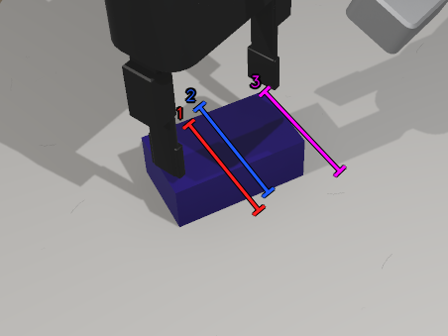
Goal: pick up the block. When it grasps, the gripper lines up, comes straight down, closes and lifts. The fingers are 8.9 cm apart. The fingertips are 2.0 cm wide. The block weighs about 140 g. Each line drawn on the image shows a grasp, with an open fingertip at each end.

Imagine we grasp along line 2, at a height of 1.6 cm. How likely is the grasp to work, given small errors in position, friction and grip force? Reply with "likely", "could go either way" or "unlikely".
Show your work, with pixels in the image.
Open fingertips: [199, 106] and [268, 192]
Way in: clear.
The fingers overlap it by 1.8 cm from their tips.
Width at the pads: 5.2 cm
Once gripped, the pads press on it head-on.
Weight: about 140 g
Center of mass: [223, 156], 0.9 cm horizontally from the middle of where it's gripped
The pads can hold that.
Answer: likely
